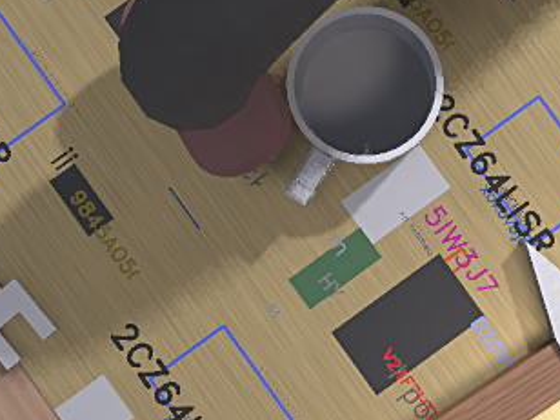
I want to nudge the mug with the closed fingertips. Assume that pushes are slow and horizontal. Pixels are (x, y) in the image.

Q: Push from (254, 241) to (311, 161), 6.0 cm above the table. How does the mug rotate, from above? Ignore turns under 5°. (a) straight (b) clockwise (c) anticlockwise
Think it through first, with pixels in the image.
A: In the image, it goes mostly up.
The center of mass is at (359, 100).
The push's line passes through the center of mass.
Pushing up, through the center of mass, slides it with almost no turn.
Answer: a
